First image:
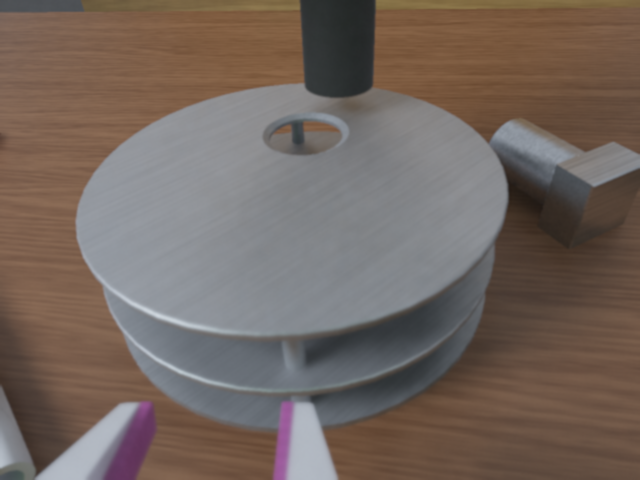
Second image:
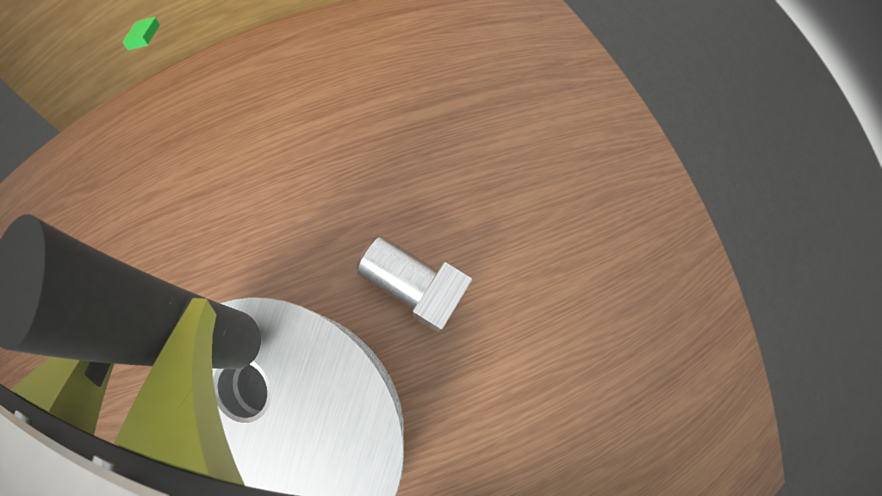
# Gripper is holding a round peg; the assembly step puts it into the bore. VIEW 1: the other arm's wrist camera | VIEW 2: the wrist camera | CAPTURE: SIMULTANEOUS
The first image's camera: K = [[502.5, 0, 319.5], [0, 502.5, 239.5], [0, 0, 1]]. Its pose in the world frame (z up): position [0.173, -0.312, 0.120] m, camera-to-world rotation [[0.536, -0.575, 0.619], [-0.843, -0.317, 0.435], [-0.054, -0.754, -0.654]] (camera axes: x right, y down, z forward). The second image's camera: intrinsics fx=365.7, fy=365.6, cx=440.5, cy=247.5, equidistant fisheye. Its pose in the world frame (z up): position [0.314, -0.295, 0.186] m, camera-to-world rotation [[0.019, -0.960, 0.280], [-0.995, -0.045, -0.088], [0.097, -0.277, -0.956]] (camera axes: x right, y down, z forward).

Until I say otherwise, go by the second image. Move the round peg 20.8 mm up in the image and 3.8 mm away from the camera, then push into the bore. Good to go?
Not yet. That move goes the wrong way. Shift the round peg 20.8 mm down in the image and 3.8 mm away from the camera. Then slide it straight in.
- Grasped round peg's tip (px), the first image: [338, 83]
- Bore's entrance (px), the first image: [305, 132]
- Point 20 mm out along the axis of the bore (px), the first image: [300, 72]
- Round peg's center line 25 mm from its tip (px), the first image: [337, 4]
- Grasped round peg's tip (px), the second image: [234, 339]
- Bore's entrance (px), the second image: [240, 390]
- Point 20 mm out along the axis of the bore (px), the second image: [218, 394]
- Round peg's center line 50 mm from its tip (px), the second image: [161, 324]
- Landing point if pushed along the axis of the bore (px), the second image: [243, 340]
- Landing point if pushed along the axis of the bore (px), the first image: [339, 106]
